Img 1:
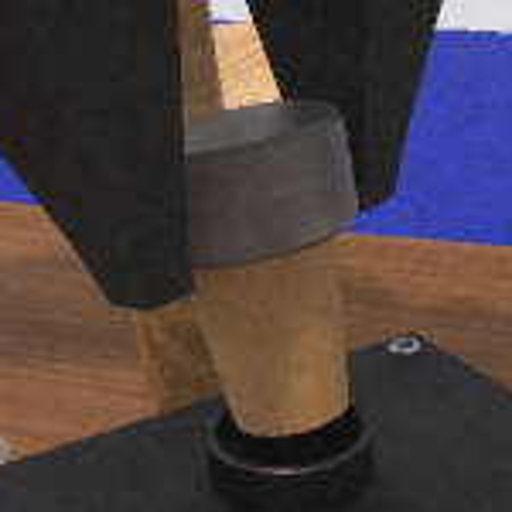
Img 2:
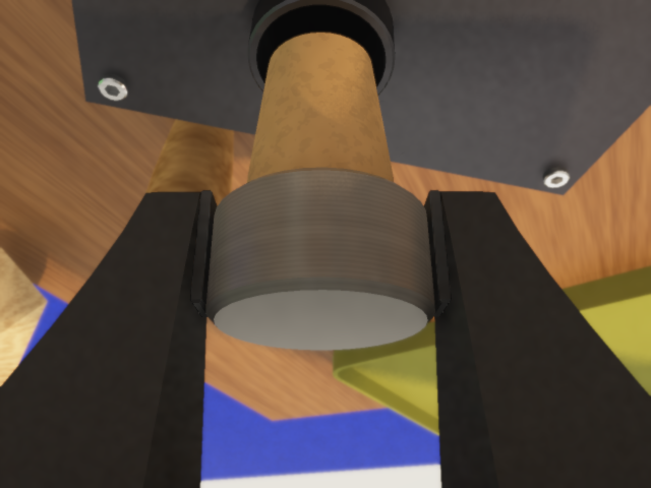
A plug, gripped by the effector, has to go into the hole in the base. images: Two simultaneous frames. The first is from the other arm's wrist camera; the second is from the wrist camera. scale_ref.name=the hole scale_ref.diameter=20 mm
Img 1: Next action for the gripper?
Swing the plug's back end 8 degrees to the right and 6 degrees toward the viewer, pivoting on its tip. Shift the plug 1 mm to the left and 1 mm away from the viewer. Then guide it straight in.
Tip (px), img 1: (292, 409)
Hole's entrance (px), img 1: (289, 426)
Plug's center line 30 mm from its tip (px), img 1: (246, 196)
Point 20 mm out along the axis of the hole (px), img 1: (281, 292)
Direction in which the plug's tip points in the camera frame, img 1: [0.16, 0.94, 0.29]
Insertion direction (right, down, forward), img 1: [0.01, 0.93, 0.38]
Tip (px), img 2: (320, 71)
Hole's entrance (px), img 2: (321, 63)
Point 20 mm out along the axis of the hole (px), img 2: (315, 159)
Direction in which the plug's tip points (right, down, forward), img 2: [0.00, -0.91, 0.42]
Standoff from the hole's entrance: 3 mm
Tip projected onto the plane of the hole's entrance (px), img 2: (321, 59)
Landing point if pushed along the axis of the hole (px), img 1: (293, 428)
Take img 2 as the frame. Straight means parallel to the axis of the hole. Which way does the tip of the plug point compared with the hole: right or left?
Left
